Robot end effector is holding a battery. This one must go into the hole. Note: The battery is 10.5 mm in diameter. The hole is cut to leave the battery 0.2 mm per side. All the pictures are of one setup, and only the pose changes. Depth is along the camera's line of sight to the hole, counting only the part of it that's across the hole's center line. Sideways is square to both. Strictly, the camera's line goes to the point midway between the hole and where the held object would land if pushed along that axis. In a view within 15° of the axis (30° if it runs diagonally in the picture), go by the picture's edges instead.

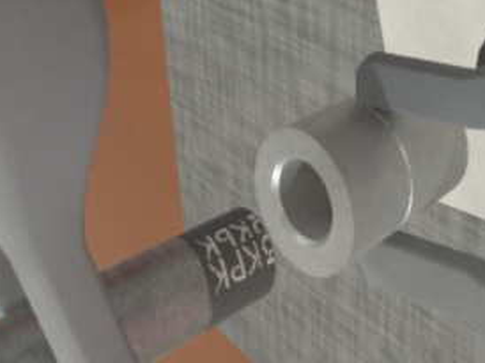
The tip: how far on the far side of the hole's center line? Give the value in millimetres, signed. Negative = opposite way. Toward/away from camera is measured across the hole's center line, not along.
-1.1
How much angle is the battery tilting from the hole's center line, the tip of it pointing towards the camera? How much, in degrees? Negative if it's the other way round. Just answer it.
2
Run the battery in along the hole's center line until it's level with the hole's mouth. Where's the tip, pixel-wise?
(312, 213)

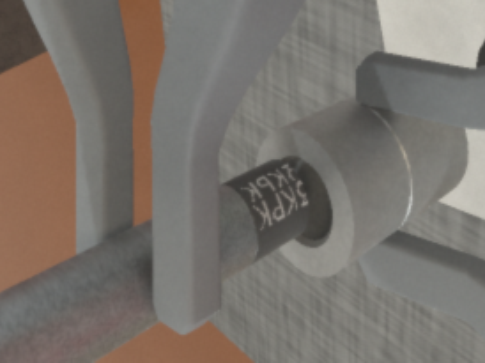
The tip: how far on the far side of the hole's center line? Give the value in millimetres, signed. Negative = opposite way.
2.4
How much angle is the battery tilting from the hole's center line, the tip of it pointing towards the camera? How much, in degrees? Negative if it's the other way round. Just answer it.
0
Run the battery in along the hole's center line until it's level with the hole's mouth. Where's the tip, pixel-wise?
(287, 195)

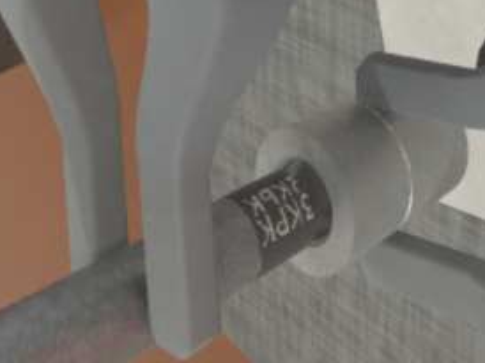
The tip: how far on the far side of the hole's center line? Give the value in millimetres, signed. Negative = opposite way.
-0.2
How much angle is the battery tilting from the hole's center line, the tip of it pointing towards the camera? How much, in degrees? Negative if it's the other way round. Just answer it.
0
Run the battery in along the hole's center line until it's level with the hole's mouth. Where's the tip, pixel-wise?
(302, 201)

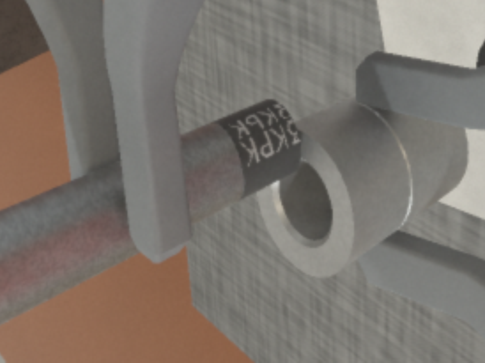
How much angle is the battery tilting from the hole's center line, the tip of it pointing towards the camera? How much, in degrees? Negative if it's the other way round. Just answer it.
7
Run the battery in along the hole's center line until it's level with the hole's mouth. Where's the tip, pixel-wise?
(284, 133)

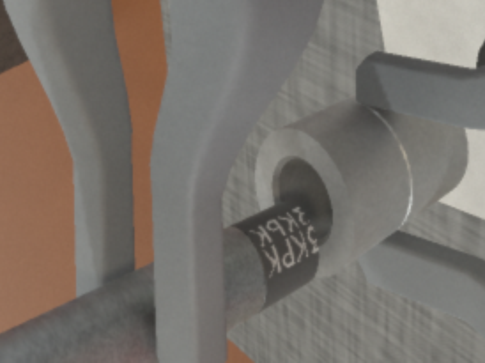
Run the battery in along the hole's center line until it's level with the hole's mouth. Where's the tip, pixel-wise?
(304, 235)

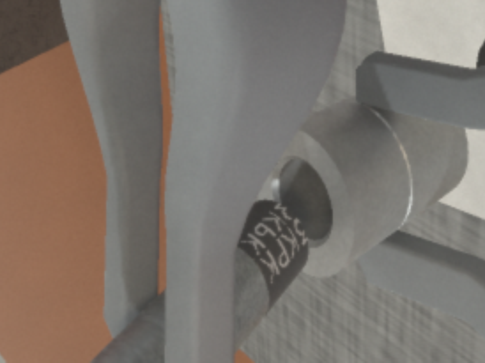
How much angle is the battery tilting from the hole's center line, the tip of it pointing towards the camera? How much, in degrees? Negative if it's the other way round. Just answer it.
-9
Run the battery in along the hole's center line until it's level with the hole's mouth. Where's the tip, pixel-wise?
(302, 220)

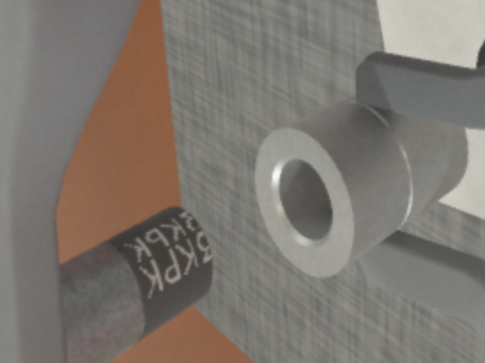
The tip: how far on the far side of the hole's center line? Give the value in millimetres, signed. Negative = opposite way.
-2.3
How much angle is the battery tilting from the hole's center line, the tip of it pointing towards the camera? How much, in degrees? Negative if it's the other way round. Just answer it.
-4
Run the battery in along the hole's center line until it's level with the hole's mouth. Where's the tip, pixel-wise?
(305, 185)

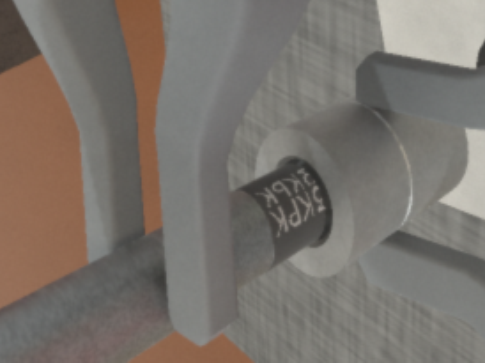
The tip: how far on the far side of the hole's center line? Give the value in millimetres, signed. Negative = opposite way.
0.0
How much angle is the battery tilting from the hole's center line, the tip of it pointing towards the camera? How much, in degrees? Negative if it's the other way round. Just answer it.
0
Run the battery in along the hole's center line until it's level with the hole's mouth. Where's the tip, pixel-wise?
(301, 201)
